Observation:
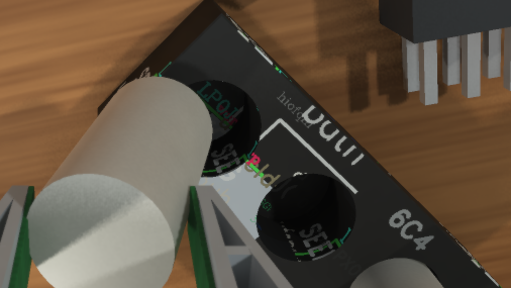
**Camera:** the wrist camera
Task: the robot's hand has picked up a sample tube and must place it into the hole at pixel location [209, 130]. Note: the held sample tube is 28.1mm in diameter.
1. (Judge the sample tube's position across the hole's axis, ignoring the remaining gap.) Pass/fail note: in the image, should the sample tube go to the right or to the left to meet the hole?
To the right

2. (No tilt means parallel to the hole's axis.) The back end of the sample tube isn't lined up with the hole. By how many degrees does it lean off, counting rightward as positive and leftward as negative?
-14.2°

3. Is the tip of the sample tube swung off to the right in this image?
Yes.

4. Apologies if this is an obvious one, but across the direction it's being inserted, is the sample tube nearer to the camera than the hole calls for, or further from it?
nearer

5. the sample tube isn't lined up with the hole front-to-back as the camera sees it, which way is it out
forward, toward the camera
